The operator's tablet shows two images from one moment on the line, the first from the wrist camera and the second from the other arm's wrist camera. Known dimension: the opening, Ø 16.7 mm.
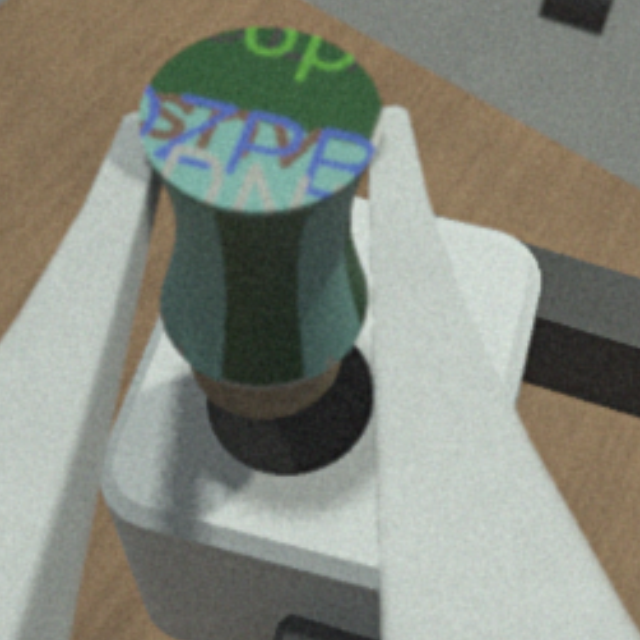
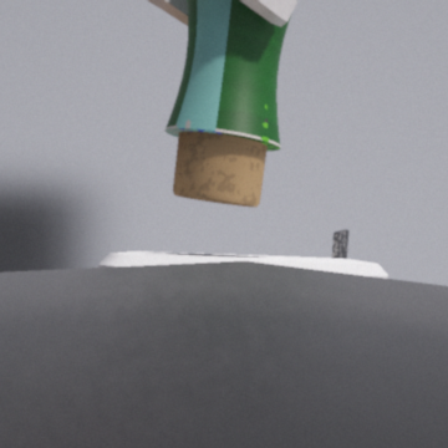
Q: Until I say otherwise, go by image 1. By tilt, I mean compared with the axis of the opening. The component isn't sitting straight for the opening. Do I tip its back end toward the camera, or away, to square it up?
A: Toward

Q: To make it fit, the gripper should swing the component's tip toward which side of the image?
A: Right

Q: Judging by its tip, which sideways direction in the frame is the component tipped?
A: Left

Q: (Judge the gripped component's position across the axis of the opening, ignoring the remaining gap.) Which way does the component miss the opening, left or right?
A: left

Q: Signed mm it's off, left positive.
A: 2 mm
